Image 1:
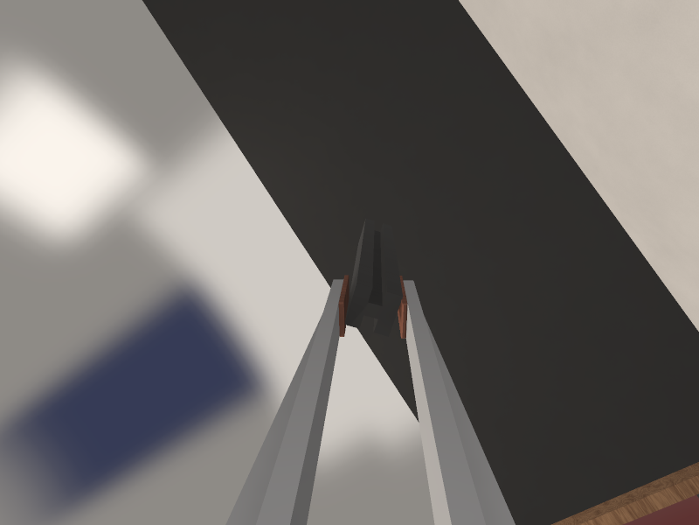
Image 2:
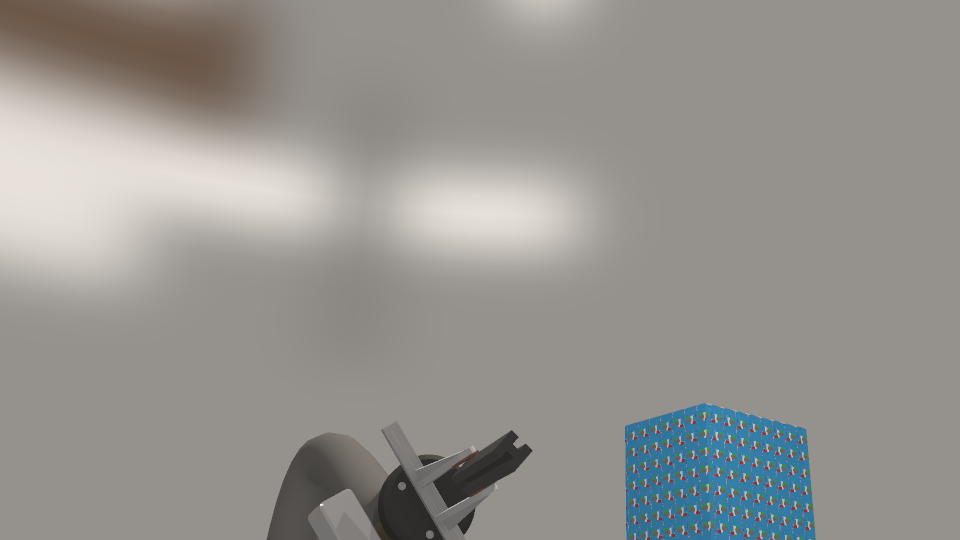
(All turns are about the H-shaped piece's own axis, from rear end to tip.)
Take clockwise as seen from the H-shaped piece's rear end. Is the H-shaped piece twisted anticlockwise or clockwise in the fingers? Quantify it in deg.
16° clockwise
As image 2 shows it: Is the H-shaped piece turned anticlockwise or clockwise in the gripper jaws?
anticlockwise
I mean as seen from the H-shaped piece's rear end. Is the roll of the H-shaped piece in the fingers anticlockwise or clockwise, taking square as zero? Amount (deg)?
16° clockwise
